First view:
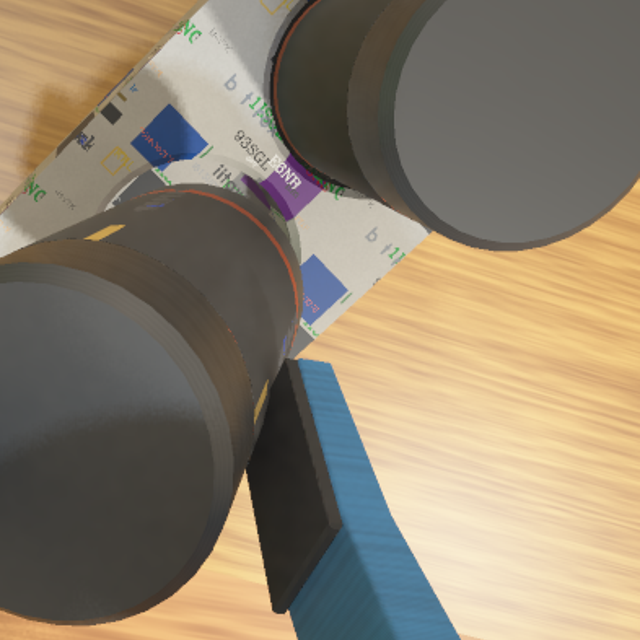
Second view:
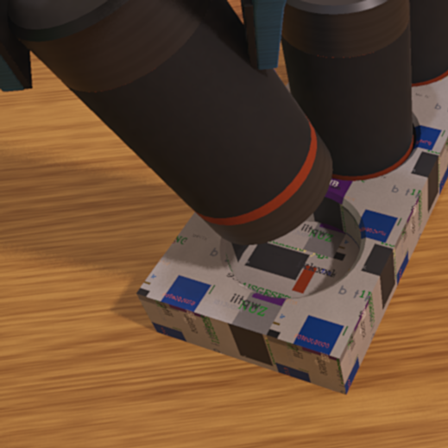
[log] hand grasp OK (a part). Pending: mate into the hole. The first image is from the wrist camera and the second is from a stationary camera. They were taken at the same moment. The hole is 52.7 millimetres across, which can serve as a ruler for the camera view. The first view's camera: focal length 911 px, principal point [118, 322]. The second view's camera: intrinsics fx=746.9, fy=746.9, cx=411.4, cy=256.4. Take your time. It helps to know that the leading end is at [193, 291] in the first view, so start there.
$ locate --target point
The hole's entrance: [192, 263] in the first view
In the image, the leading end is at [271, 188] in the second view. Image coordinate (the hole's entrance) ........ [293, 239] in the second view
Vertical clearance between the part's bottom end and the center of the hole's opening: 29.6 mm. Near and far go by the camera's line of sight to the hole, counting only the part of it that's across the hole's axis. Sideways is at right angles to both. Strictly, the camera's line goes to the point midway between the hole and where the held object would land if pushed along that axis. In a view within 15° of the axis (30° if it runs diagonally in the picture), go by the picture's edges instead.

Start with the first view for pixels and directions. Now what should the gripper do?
Tilt the part's back end 16° to the right and 11° away from the viewer, pivoting on its leading end. Shift the part 2.7 mm to the right and 2.1 mm away from the viewer. Then slide it straight in.
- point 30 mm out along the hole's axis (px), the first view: [208, 294]
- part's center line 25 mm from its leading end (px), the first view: [168, 318]
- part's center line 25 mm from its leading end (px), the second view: [235, 145]
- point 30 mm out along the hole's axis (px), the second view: [280, 186]
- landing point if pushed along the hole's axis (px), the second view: [284, 241]
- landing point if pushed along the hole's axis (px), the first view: [179, 261]
